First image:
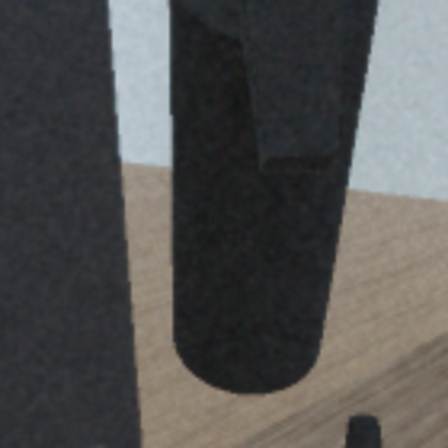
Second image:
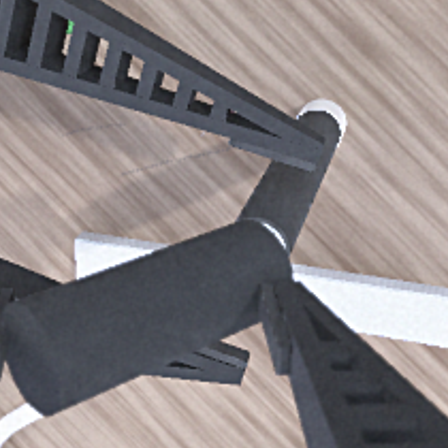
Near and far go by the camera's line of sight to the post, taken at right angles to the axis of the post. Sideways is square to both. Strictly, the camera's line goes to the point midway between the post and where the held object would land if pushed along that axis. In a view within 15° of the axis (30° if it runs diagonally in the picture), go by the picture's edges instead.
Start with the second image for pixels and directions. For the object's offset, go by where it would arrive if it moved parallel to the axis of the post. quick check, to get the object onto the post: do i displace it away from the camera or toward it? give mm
away from the camera, 13 mm
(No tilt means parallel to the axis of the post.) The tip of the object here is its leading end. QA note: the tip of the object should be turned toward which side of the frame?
Left
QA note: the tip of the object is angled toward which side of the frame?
Right
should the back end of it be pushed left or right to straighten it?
right
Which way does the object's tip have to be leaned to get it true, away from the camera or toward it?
Away
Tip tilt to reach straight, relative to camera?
15° away from the camera.
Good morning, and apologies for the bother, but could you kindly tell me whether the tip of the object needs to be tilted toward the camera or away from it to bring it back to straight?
Away
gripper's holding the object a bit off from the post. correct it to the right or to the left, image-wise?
to the left
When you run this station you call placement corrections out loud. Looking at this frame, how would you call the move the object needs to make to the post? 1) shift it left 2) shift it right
1
